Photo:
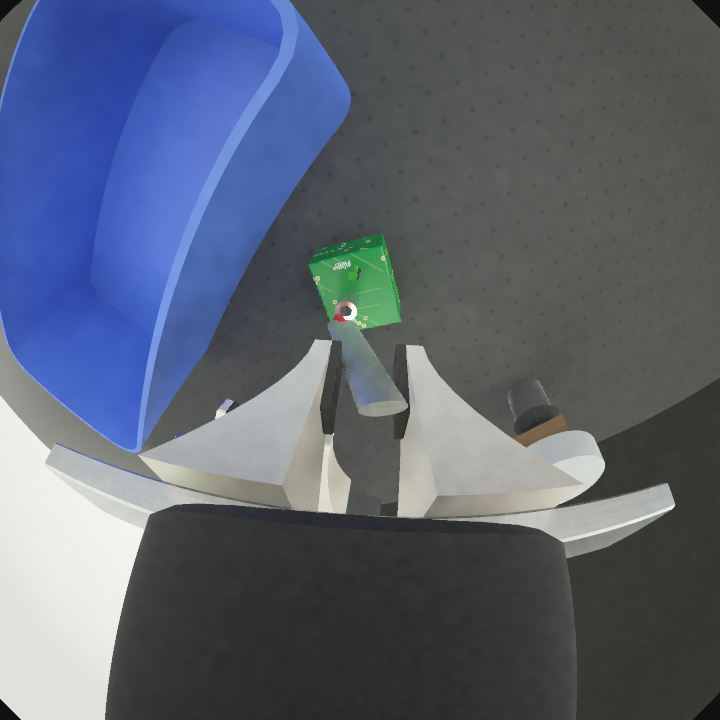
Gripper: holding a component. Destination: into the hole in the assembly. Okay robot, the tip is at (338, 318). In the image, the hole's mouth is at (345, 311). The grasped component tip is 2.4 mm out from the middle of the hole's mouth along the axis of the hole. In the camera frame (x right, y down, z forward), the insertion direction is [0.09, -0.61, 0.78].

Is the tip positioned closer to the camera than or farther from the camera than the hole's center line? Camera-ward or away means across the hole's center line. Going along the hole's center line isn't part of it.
farther

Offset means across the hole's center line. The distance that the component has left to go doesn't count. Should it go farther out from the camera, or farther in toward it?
Farther in toward the camera, 3 mm.

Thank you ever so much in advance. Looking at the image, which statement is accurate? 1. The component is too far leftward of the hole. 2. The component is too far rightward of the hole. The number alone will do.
1

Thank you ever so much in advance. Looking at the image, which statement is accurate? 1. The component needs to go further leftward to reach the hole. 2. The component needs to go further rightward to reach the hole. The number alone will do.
2

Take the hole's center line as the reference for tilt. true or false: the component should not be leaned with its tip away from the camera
true

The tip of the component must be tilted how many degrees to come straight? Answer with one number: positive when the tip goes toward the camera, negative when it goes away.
+18.3°

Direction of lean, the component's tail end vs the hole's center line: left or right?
right

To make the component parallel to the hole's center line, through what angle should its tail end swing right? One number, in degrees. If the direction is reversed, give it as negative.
-12.0

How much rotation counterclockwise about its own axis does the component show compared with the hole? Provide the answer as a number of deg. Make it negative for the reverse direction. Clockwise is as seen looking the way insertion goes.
-17.8

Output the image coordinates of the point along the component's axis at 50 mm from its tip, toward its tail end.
(369, 380)

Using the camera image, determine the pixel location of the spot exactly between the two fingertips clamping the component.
(368, 356)

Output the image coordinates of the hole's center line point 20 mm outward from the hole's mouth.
(338, 341)

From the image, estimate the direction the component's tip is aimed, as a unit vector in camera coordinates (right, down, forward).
[-0.19, -0.39, 0.90]

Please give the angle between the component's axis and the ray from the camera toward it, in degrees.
17.5 degrees

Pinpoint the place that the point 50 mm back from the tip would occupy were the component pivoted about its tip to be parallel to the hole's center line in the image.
(310, 423)

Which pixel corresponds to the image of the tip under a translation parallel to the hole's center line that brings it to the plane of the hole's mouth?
(339, 315)

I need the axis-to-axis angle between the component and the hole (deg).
21.7 degrees
